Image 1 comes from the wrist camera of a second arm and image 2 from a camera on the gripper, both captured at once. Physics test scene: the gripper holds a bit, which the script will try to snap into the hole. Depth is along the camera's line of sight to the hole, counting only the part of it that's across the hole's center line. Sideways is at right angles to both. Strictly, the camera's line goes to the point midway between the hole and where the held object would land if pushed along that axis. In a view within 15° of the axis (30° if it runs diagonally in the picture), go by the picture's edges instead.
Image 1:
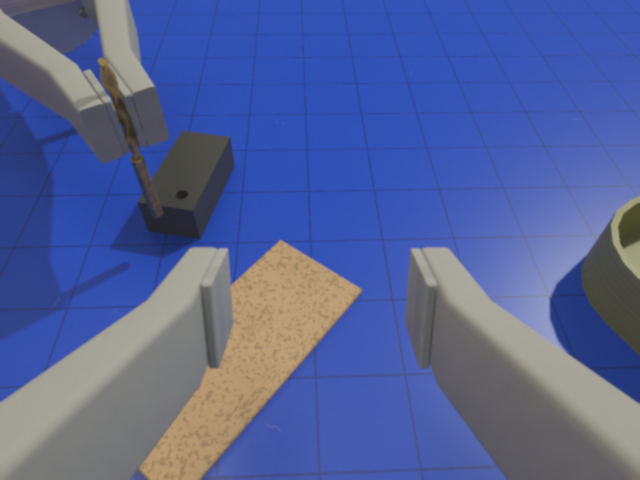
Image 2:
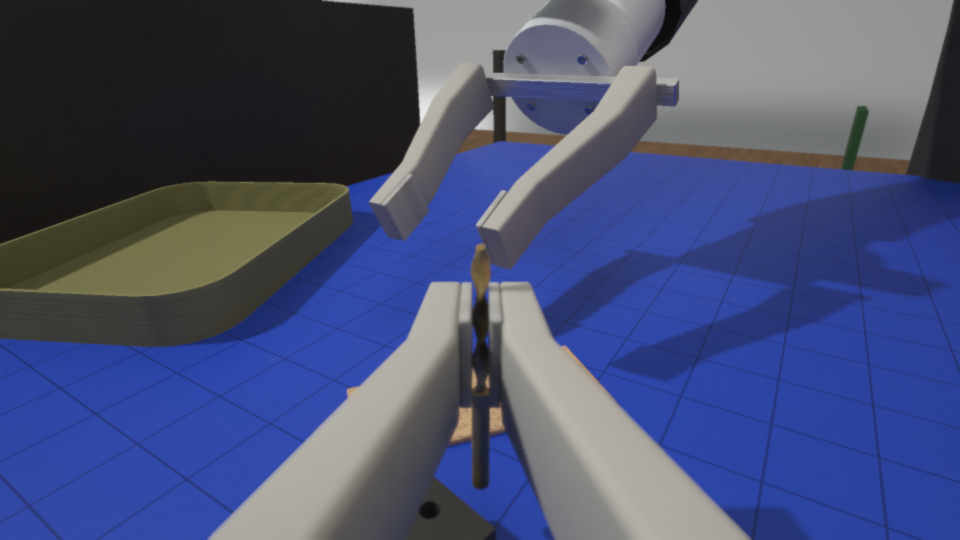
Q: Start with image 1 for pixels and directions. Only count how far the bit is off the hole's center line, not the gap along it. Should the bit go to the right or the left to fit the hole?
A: It should go to the right.

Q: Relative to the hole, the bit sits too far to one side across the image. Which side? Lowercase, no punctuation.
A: left

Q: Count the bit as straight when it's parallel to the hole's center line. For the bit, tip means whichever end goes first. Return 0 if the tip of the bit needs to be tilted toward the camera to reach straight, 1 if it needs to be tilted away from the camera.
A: 0

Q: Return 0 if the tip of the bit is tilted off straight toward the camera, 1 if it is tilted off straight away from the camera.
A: 1

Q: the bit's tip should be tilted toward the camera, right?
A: yes

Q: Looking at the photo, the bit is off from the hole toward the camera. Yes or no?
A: Yes

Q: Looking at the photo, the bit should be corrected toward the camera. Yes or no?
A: No

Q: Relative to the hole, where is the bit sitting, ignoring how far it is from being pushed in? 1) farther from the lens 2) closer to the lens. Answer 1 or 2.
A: 2
